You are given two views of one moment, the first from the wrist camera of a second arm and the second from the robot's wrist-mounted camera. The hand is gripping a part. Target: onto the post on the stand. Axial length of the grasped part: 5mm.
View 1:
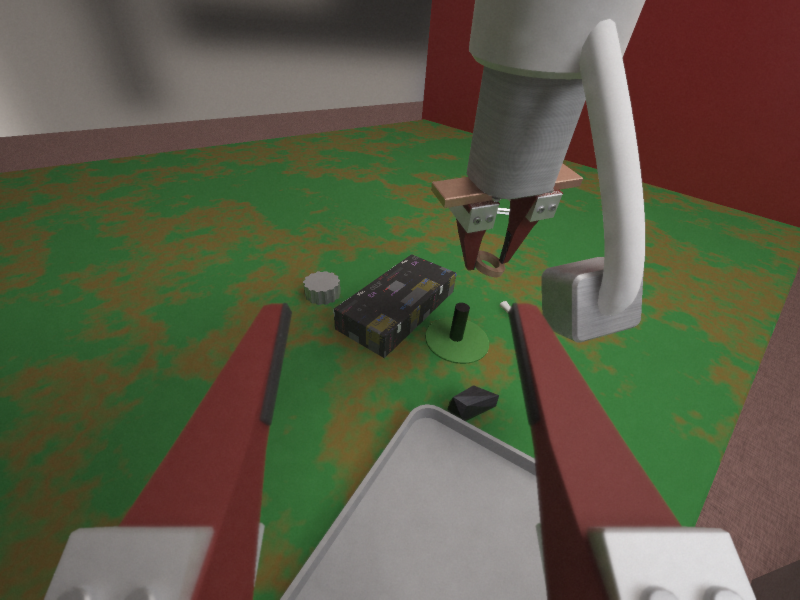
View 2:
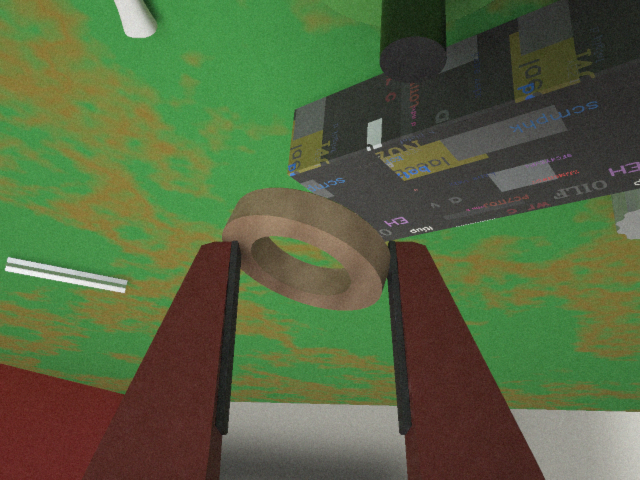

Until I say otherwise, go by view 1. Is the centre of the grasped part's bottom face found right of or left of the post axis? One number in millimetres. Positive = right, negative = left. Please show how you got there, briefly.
Leading end at (486, 266), post at (462, 307)
Gap along the axis ≈ 33.3 mm
Pushed straight on, it lands at (477, 301)
Its miss has a component of 13.3 px right
Scale that way ≈ 1.3 px/mm
Offset = 13.3 / 1.3 = 10.2 mm
So: 10.2
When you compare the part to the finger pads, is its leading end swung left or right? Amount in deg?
Hard to tell from this view: probably between 47° left and 9° left. I'd look again from closer, or from another side.
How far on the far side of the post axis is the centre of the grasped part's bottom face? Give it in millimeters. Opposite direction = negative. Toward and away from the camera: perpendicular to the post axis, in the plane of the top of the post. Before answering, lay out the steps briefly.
View 1: leading end at (486, 266), post at (462, 307)
View 2: leading end at (311, 239), post at (412, 61)
Let g be the gap along the axis, d the offset away from view 1's camera, and s the offset to the right in view 1
s ≈ 10.3 mm
In view 1 it looks 32.8 mm out along the axis: 0.79 g + 0.61 d - 0.01 s = 32.8
In view 2 it looks -14.9 mm across the axis (right is positive): -0.69 d - 0.72 s = -14.9
Solving: g = 33.3 mm, d = 10.8 mm
So: 10.8
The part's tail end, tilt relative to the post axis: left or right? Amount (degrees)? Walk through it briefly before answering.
Leading end at (486, 266)
10 mm back along its center line: (493, 255)
If it were straight, that would be at (489, 254)
The difference has a component of 4.0 px right
At about 1.43 px/mm, that's 4.0 / 1.43 = 2.8 mm
Its tail end leans asin(2.8 / 10) = 16° that way, so its leading end points left
So: 16° right
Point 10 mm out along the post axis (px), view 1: (464, 296)
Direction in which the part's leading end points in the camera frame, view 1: [-0.33, 0.72, 0.61]
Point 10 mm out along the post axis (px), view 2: (412, 108)
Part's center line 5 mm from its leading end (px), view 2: (300, 267)
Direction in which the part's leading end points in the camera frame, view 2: [0.33, -0.80, 0.49]
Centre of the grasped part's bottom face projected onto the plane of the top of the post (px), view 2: (327, 68)
